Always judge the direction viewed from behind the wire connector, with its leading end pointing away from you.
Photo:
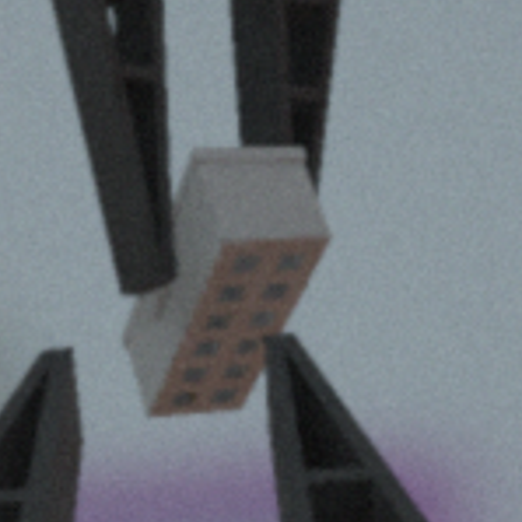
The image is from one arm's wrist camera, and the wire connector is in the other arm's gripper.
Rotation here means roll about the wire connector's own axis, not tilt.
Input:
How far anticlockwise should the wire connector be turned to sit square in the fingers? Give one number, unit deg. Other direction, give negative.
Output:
8.5
